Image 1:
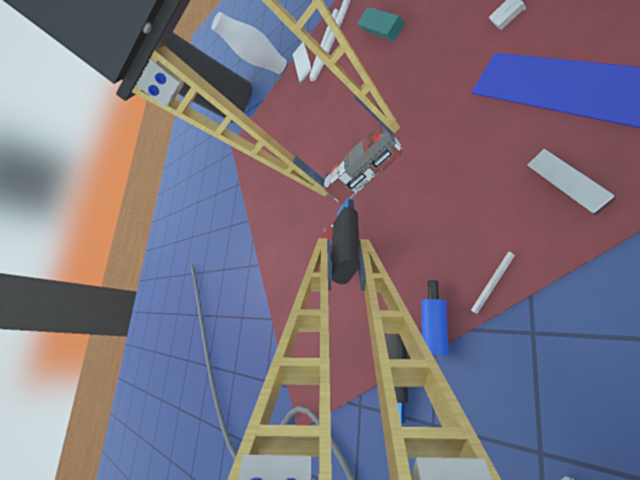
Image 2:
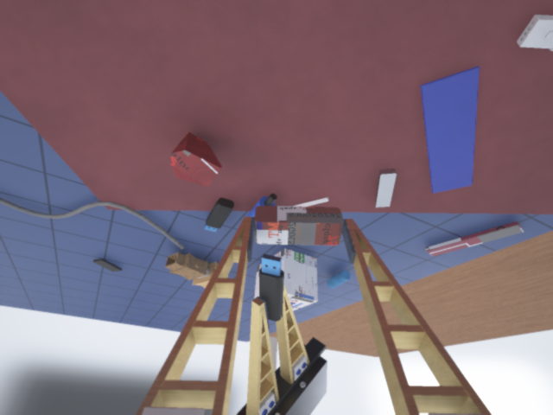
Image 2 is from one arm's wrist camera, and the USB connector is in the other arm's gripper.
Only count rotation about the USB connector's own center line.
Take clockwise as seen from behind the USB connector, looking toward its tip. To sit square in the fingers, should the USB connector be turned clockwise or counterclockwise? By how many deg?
counterclockwise, 25°
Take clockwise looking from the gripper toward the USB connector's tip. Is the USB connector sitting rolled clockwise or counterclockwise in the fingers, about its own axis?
clockwise
